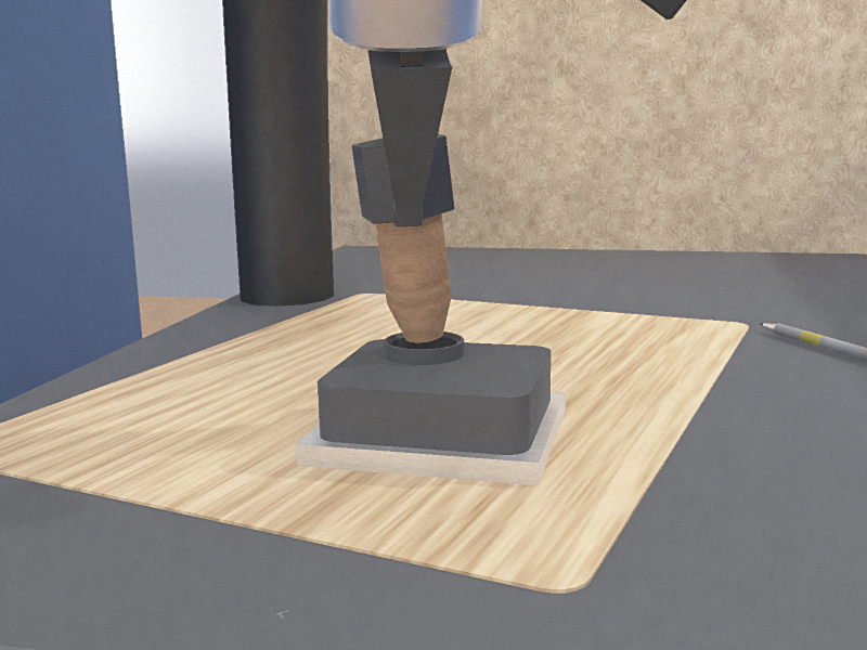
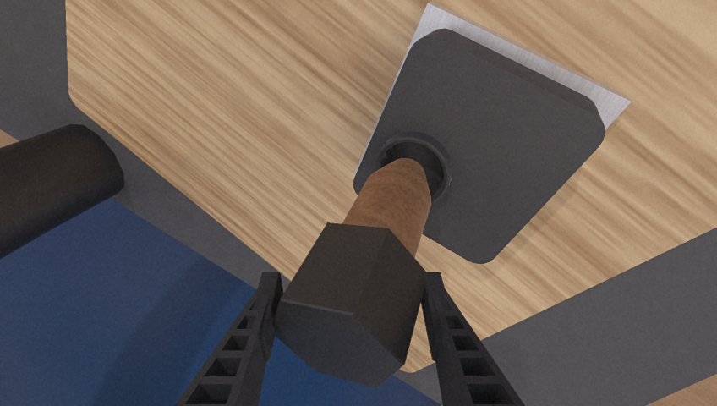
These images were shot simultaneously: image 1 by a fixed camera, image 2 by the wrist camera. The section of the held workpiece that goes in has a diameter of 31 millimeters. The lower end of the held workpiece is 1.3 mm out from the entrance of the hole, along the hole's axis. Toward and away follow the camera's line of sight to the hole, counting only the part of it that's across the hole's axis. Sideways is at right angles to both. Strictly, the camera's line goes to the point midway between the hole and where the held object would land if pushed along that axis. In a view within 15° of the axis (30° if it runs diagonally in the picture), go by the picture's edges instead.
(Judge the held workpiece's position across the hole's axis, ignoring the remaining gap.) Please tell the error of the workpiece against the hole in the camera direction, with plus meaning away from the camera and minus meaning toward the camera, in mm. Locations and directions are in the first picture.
+1.4 mm

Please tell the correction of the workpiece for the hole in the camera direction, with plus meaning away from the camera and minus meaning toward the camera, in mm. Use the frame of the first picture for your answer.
-1.4 mm

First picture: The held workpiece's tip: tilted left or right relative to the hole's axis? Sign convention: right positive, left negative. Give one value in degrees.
6

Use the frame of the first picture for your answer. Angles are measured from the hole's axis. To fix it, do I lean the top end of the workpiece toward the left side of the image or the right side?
Right side

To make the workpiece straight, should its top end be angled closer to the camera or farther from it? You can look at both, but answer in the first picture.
It should be angled farther from the camera.

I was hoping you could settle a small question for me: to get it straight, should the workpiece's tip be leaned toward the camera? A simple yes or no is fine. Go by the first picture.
Yes

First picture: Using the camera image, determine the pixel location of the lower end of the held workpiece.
[424, 336]

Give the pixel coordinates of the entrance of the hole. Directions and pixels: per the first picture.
[423, 339]

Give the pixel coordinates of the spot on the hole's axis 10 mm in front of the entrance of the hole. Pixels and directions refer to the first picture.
[423, 319]

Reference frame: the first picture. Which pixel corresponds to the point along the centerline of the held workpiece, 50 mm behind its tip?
[410, 234]

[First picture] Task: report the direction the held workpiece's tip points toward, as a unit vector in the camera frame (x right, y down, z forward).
[0.12, 0.95, 0.29]

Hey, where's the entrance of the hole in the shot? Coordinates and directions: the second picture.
[410, 174]

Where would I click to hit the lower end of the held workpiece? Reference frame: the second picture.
[406, 174]

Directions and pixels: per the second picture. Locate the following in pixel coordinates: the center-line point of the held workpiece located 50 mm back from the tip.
[375, 245]

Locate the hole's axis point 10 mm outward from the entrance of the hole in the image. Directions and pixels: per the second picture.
[404, 183]

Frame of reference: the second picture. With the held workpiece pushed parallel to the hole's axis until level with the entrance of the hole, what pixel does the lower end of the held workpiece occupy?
[407, 172]

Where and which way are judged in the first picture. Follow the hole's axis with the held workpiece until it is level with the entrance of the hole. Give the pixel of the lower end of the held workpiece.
[424, 339]
